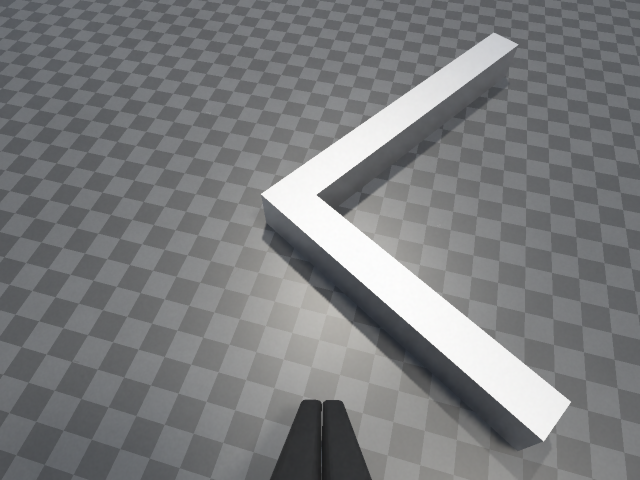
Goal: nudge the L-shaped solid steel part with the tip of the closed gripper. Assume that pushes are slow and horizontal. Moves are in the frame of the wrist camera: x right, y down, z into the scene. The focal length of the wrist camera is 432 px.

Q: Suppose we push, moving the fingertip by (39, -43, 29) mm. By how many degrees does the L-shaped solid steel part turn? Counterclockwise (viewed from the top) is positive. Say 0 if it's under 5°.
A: 10

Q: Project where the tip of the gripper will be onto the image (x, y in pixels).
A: (432, 258)

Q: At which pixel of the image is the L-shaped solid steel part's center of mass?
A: (405, 186)
